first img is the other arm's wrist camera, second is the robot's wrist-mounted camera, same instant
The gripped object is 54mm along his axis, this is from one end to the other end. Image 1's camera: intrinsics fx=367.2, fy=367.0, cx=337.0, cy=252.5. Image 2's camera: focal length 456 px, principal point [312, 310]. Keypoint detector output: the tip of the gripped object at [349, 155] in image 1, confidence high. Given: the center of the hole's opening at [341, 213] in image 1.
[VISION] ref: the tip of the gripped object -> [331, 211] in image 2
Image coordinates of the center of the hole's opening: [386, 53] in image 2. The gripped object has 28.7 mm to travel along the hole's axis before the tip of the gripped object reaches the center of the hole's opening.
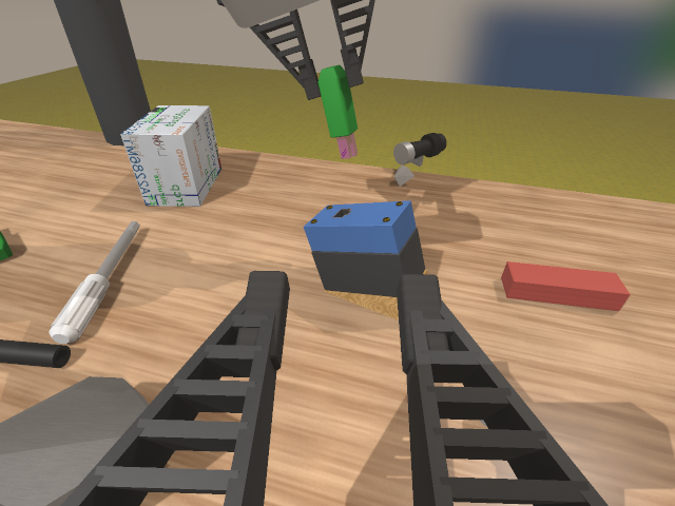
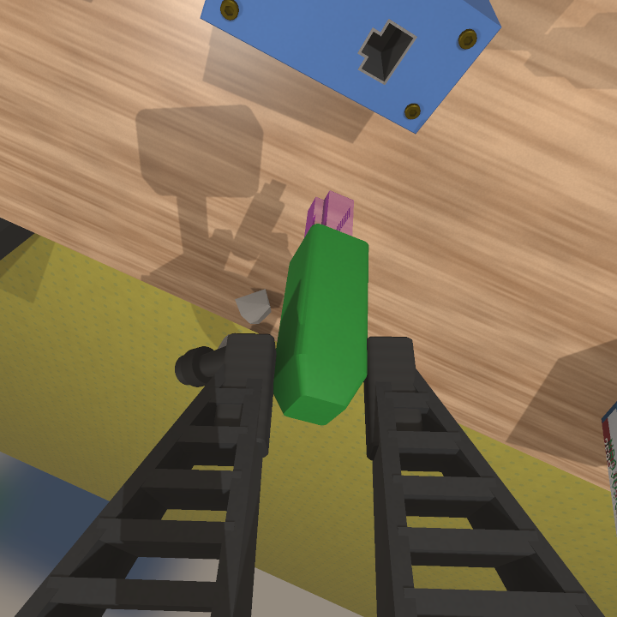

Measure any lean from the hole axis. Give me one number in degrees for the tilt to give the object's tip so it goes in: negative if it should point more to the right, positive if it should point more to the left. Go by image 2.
+3°
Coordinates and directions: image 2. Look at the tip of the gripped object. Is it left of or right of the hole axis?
left
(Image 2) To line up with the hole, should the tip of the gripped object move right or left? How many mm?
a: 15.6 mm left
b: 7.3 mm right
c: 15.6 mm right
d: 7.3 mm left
c
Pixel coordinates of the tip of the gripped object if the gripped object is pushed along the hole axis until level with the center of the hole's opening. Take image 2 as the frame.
[332, 142]
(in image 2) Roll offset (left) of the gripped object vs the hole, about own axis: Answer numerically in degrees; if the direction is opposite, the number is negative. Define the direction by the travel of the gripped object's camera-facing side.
4
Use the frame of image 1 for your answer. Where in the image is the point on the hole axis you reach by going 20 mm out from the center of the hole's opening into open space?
[333, 184]
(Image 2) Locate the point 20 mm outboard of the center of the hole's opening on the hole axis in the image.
[392, 98]
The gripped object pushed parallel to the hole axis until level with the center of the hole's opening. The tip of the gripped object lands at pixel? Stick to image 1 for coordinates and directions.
[359, 195]
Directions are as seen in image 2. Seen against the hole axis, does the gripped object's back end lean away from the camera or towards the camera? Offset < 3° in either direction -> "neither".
neither
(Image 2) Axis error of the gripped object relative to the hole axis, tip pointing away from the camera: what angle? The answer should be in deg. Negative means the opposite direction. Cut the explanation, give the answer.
2
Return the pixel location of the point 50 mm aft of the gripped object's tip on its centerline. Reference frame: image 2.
[315, 389]
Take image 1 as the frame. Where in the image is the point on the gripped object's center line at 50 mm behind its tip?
[332, 75]
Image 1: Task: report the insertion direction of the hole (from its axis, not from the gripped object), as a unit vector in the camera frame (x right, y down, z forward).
[0.27, 0.85, 0.46]
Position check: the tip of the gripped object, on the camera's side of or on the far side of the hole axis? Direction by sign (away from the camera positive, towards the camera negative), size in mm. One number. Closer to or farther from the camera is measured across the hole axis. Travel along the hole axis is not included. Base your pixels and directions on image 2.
23.1
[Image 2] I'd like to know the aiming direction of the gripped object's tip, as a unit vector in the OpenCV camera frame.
[0.08, -0.79, 0.60]
